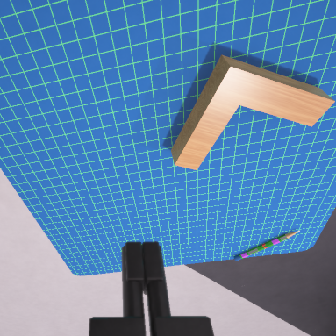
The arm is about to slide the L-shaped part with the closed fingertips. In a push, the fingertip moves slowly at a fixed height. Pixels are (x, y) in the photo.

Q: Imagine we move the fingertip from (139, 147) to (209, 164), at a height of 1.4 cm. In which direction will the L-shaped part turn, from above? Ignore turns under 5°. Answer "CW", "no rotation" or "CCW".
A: CCW

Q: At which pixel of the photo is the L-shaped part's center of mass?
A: (238, 109)

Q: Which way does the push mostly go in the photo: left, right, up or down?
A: right
